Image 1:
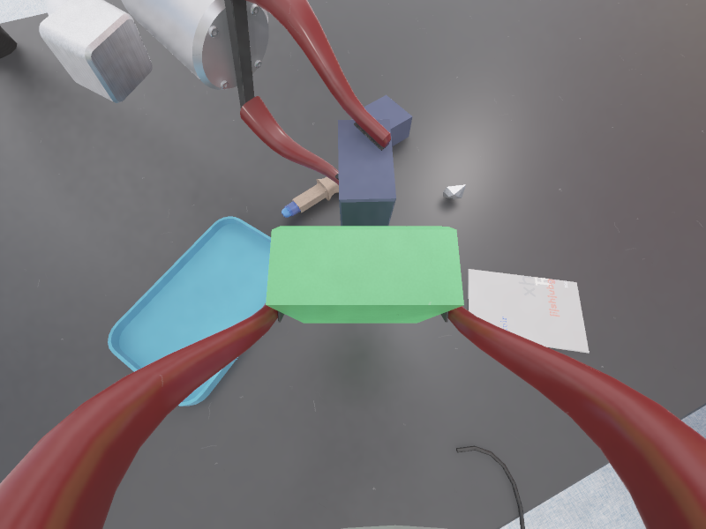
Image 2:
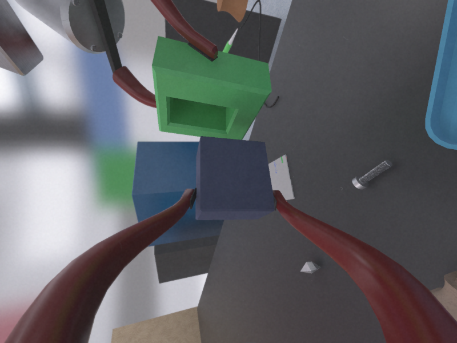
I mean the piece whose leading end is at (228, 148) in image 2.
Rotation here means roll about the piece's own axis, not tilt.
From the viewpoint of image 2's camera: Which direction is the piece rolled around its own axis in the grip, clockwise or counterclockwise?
Clockwise

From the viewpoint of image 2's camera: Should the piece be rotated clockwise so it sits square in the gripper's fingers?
No

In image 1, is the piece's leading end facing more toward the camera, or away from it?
Toward

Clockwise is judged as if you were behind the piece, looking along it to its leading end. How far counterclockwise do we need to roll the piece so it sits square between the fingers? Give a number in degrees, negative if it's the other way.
14

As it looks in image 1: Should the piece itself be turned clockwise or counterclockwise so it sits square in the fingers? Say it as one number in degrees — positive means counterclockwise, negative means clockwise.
-14
